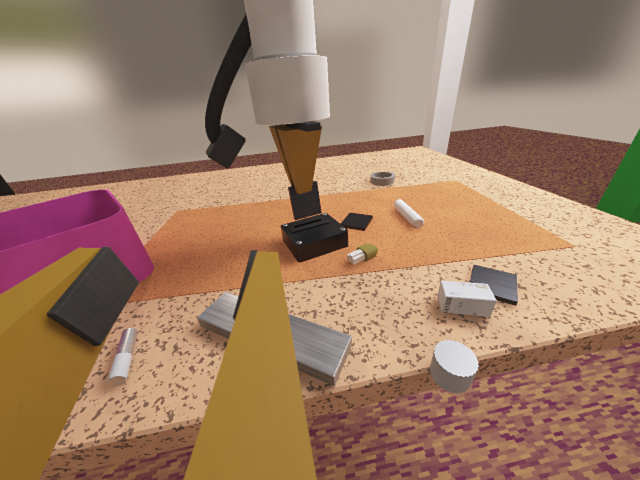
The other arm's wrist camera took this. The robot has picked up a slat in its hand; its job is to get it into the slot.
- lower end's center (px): (308, 216)
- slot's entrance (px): (308, 223)
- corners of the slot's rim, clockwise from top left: (293, 226), (320, 218), (322, 220), (295, 228)
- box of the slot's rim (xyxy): [293, 218, 322, 228]
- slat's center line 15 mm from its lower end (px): (306, 204)
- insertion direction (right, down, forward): [0.08, 0.85, 0.52]
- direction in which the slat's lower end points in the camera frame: [0.14, 0.91, 0.39]
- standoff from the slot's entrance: 9 mm
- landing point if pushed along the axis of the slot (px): (308, 223)
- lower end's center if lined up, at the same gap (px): (307, 216)

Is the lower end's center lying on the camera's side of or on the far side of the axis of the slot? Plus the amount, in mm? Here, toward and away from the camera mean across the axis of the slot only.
Unclear from this view: somewhere between 7 mm to the camera's side and 5 mm to the far side. I'd look again from closer, or from another side.

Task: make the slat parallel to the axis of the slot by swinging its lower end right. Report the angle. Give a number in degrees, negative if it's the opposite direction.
-3

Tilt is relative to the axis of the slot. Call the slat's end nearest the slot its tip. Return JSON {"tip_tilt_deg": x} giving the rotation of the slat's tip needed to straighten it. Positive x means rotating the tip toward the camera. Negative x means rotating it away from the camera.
{"tip_tilt_deg": -8}

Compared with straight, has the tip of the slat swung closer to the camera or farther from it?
closer
